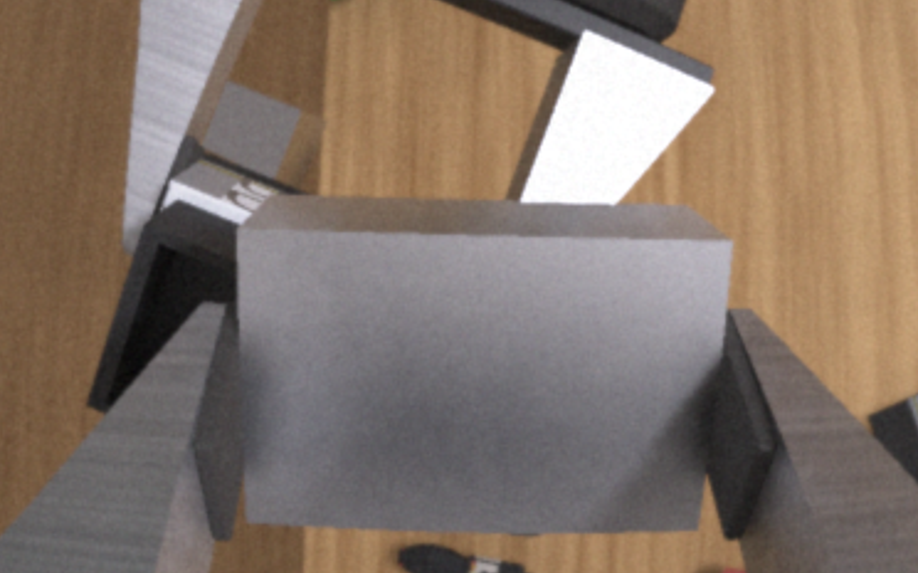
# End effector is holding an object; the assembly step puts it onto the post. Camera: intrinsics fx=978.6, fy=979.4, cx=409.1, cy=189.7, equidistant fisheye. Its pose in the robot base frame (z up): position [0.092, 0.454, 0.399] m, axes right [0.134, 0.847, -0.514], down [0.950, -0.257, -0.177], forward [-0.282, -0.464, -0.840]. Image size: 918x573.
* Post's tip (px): [265, 381]
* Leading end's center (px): [475, 333]
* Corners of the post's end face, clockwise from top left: [144, 223], [461, 350], [382, 524], [85, 405]
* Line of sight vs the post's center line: 23 degrees
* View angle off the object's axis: 18 degrees
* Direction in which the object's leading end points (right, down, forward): [0.03, -0.17, 0.98]
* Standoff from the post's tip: 12.2 mm
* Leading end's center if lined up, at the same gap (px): [252, 411]
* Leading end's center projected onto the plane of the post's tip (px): [471, 307]
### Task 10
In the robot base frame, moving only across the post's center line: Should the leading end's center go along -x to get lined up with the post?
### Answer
No
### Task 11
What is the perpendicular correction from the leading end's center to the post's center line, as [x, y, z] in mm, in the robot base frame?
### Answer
[6.5, -31.7, 12.1]
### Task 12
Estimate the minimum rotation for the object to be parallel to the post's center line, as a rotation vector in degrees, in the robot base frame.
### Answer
[-1, 1, 0]
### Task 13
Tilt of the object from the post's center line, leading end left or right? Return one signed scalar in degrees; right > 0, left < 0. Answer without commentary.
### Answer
1
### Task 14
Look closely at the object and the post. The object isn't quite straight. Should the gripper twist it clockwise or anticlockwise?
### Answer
clockwise
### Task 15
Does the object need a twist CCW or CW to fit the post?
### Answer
It needs a 21° twist CW.
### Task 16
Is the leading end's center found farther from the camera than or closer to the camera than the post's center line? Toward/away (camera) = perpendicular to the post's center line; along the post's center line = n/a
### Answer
Closer
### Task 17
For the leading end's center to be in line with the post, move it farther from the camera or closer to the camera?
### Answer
Farther
